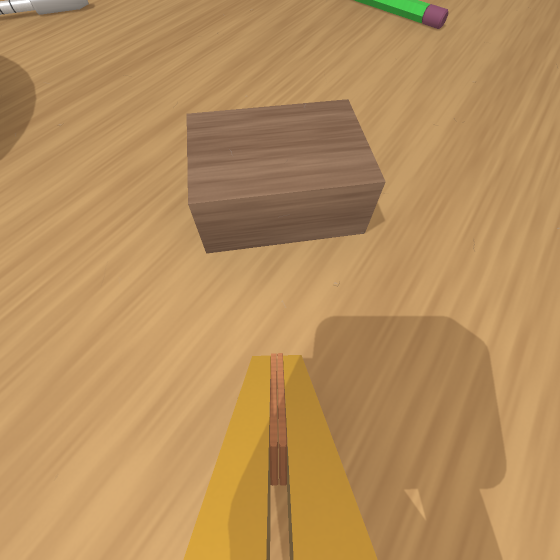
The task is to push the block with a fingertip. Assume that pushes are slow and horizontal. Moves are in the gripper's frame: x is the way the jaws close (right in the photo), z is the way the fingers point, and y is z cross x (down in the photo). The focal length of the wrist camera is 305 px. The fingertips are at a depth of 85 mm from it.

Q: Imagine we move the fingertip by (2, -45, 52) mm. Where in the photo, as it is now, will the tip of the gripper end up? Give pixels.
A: (280, 189)

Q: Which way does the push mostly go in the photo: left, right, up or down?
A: up

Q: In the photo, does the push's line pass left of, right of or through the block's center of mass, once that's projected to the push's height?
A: Through it

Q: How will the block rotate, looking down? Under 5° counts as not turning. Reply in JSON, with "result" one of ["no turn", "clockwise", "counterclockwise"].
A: {"result": "no turn"}

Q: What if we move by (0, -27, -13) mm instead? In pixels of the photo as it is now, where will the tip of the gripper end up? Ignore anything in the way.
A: (276, 299)
